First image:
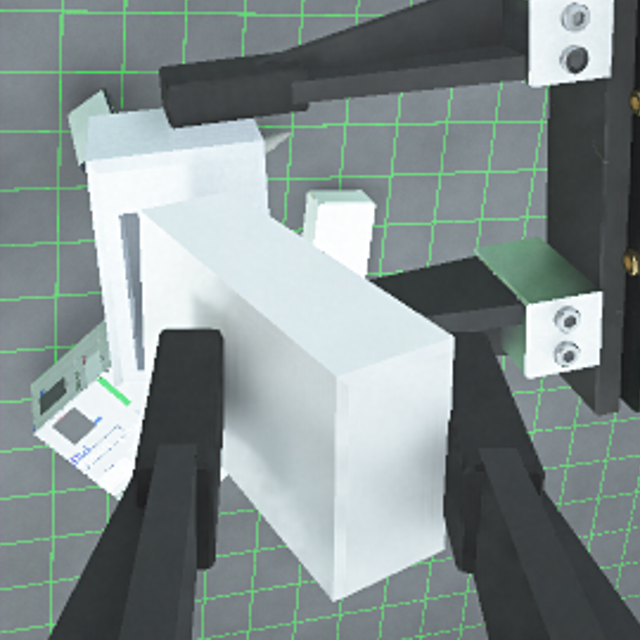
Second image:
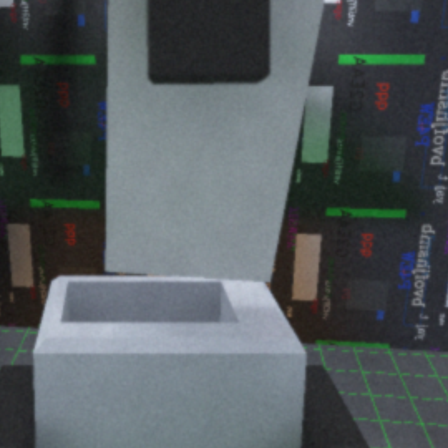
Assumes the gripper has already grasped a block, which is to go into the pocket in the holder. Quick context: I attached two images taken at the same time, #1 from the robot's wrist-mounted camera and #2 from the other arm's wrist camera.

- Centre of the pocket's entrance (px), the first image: (182, 287)
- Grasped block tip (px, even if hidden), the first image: (185, 278)
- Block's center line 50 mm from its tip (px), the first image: (371, 447)
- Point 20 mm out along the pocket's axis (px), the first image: (191, 352)
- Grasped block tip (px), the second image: (186, 250)
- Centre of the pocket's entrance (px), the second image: (147, 300)
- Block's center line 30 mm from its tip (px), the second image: (200, 100)
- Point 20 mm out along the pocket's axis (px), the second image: (148, 194)
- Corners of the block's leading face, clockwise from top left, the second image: (117, 221), (254, 230), (263, 282), (111, 272)
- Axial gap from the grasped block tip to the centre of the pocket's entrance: 9.8 mm
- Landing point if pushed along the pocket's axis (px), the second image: (184, 301)
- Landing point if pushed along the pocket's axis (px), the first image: (181, 251)

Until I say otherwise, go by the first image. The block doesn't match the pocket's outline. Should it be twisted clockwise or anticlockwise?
anticlockwise

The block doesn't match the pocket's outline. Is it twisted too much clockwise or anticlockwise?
clockwise

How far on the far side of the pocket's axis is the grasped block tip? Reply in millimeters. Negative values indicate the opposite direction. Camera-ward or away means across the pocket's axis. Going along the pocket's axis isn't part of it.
-6.9

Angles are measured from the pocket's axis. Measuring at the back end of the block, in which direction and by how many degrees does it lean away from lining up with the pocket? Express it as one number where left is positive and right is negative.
-21°

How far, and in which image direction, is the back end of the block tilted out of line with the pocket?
21° to the right
